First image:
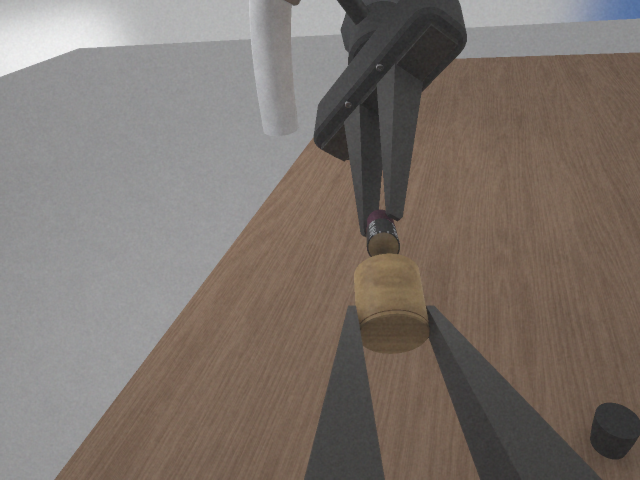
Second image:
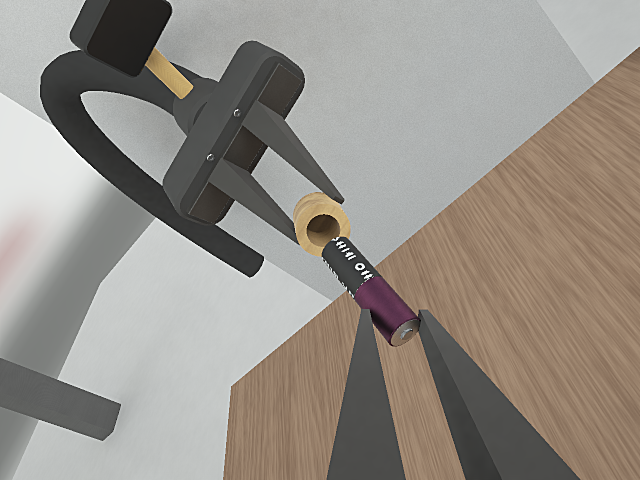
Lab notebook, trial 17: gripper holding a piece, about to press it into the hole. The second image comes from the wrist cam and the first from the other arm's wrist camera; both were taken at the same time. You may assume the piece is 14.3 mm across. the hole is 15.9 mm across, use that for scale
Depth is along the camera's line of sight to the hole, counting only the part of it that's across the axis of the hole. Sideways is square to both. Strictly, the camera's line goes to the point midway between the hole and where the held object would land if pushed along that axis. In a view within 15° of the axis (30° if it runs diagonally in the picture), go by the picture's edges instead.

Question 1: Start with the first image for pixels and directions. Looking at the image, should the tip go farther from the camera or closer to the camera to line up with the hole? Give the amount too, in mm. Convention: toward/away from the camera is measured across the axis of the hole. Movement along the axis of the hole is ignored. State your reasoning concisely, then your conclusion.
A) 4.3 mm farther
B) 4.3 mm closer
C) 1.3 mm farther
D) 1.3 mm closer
The first image: tip at (383, 247), hole at (386, 275)
The second image: tip at (335, 249), hole at (323, 230)
Let g be the gap along the axis, d the offset away from the first image's camera, and s the offset to the right in the first image
s ≈ 0.1 mm
In the first image it looks 12.1 mm out along the axis: 0.78 g - 0.63 d = 12.1
In the second image it looks 9.4 mm out along the axis: 0.3 g + 0.86 d + 0.41 s = 9.4
Solving: g = 19.0 mm, d = 4.3 mm
Answer: B
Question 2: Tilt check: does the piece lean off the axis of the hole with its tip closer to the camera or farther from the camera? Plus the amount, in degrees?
32° closer
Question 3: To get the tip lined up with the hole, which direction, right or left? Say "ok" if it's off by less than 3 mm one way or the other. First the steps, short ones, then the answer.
Tip at (383, 247), hole at (386, 275)
Gap along the axis ≈ 19.0 mm
Pushed straight in, it lands at (387, 282)
Its miss has a component of 0.3 px right
Scale that way ≈ 2.54 px/mm
Offset = 0.3 / 2.54 = 0.1 mm
Answer: ok
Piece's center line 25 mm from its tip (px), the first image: (381, 233)
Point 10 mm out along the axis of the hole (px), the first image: (384, 256)
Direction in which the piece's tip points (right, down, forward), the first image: [-0.10, 0.24, -0.97]
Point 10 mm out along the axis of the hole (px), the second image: (326, 236)
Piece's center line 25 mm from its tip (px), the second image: (367, 287)
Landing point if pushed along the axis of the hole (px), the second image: (329, 236)
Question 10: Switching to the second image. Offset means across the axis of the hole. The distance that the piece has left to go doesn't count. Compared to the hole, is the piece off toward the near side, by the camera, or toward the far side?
Toward the far side, 3.9 mm.
